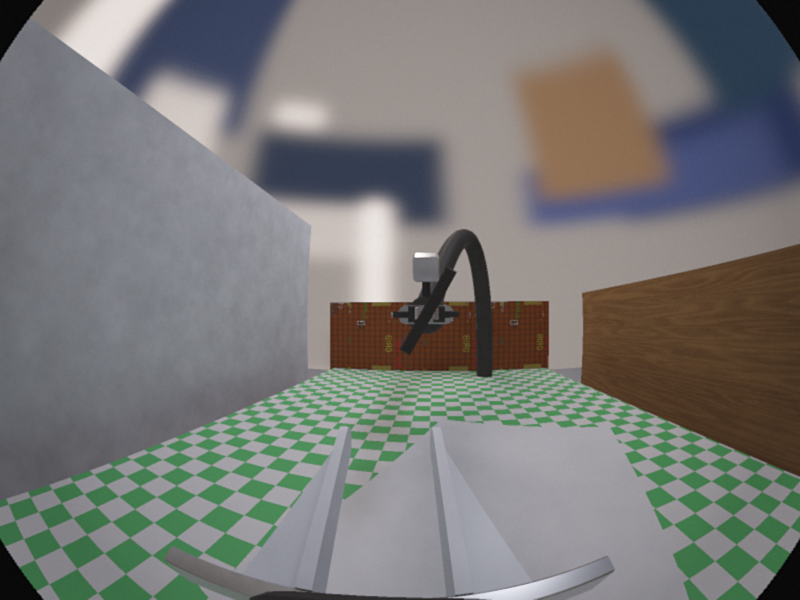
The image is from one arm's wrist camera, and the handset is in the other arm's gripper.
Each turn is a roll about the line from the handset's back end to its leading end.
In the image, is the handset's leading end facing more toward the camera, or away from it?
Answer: Toward
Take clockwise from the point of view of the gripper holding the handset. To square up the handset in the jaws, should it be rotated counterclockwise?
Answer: No
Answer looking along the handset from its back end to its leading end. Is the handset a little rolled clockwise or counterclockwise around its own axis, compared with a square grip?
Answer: Counterclockwise
